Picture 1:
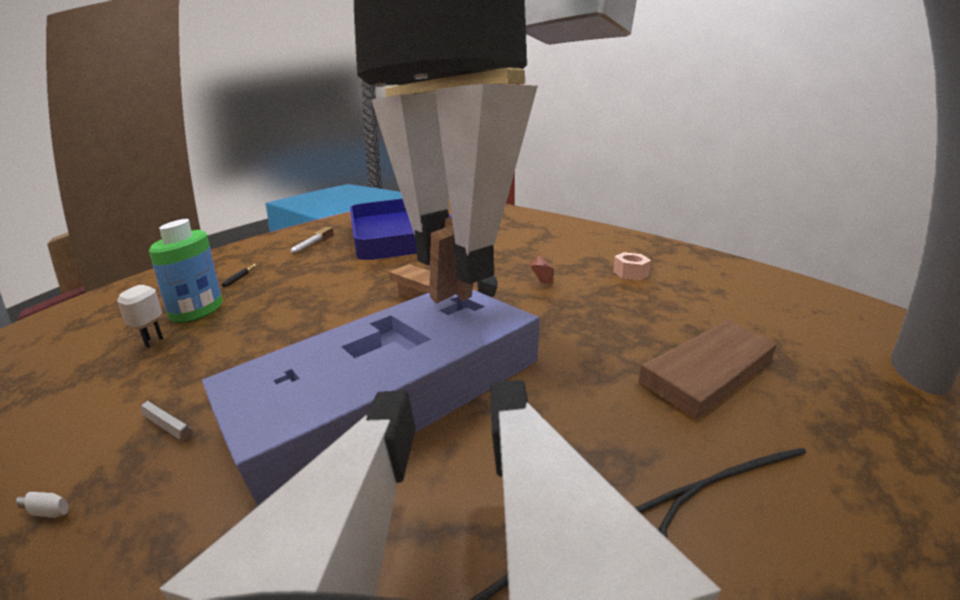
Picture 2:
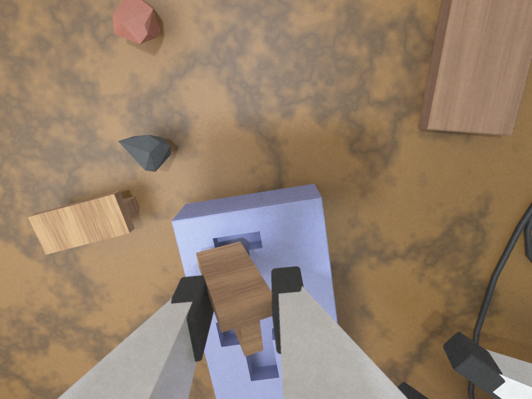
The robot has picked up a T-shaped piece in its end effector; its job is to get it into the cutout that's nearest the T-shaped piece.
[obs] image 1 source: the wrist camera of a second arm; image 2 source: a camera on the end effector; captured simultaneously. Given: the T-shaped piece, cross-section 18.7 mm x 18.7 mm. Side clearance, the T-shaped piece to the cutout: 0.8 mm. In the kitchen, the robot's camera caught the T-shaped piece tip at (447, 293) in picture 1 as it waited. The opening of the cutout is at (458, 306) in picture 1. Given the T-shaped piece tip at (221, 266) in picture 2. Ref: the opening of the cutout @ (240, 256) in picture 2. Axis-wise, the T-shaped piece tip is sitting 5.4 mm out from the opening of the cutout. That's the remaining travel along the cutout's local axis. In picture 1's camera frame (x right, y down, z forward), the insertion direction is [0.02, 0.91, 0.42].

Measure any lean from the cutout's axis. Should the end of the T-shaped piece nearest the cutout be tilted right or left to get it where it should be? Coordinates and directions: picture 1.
right

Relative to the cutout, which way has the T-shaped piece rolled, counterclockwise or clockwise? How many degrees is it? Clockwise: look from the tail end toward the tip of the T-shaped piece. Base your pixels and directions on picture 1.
clockwise, 3°

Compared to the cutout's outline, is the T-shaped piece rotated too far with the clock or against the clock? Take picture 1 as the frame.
with

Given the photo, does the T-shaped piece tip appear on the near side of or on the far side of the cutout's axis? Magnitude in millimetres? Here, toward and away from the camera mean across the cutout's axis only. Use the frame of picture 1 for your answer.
far side, 6 mm

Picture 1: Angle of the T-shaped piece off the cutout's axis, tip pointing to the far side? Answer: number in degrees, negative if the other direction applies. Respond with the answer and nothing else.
20
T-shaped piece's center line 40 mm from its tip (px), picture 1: (451, 232)
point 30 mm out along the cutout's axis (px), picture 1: (455, 252)
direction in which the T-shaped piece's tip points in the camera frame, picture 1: [-0.10, 0.71, 0.70]
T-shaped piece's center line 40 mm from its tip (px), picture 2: (250, 329)
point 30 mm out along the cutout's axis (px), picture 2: (233, 293)
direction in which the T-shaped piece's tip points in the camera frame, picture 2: [-0.34, -0.34, 0.88]
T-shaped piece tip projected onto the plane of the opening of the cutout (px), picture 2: (223, 260)
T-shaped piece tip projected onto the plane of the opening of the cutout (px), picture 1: (447, 302)
